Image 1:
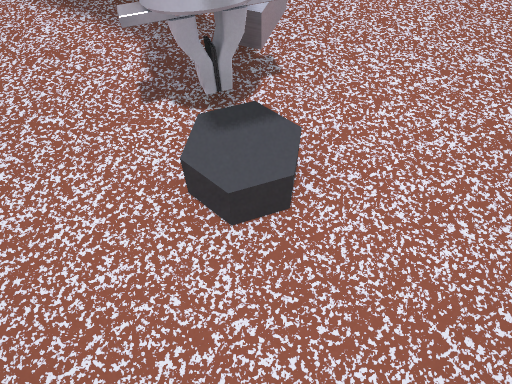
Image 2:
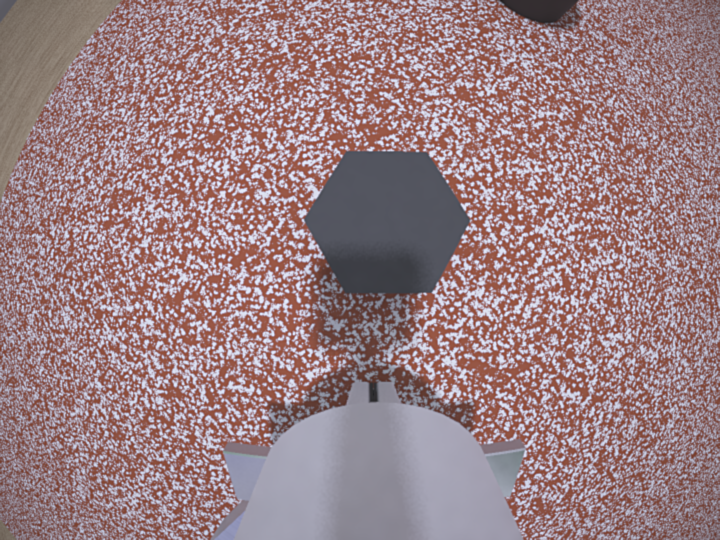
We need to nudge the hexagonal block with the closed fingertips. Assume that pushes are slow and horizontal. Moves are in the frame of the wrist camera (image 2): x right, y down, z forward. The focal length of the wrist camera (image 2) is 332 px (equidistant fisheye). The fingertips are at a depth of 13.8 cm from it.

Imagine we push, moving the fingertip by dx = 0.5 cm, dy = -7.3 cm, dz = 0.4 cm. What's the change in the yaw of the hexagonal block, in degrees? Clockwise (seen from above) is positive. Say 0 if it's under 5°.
0

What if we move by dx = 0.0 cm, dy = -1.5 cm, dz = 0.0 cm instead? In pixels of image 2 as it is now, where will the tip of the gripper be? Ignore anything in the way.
[373, 370]
